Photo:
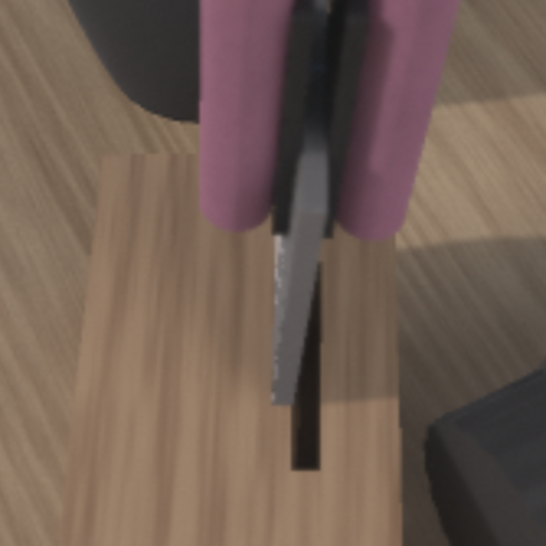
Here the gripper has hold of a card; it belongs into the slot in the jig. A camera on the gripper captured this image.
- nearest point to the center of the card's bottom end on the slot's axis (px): (306, 358)
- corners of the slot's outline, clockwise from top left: (294, 261), (322, 261), (319, 470), (290, 470)
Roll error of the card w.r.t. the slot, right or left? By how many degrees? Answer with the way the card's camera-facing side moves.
0°
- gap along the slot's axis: 0.6 mm
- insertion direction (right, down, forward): [0.03, 0.44, 0.90]
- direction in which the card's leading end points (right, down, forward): [-0.10, 0.41, 0.90]
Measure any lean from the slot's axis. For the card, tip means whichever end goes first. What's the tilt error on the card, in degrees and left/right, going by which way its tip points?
7° left
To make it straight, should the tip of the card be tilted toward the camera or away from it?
The tip should be tilted 2° toward the camera.
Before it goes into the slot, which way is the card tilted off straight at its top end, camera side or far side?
Camera side
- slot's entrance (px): (306, 361)
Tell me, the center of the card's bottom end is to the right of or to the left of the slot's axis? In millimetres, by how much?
left, 1.8 mm
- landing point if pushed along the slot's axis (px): (284, 306)
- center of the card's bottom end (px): (284, 303)
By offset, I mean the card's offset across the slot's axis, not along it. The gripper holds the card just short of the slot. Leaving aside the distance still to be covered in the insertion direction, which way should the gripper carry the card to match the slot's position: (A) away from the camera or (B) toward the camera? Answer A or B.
B
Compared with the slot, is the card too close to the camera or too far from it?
Too far
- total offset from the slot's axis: 7.1 mm
